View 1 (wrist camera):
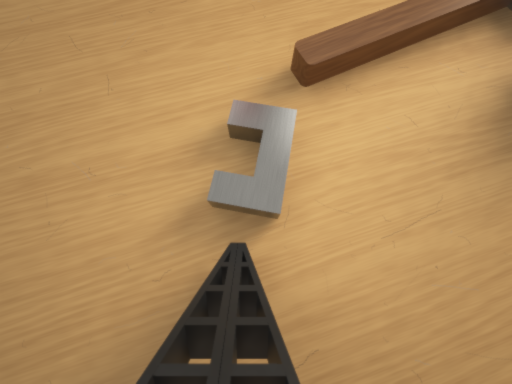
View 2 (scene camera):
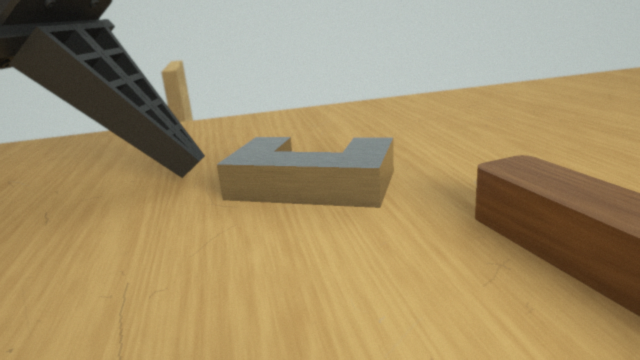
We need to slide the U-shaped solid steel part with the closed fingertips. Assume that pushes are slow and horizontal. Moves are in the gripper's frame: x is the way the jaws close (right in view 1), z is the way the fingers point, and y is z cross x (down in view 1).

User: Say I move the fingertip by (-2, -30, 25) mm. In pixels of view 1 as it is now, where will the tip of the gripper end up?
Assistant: (236, 189)

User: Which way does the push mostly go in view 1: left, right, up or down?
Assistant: up

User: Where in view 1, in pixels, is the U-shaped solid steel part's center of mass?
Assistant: (259, 158)

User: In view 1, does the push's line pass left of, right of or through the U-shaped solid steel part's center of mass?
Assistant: Left of it

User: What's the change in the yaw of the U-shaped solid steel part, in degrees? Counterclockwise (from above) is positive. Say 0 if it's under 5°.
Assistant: -8
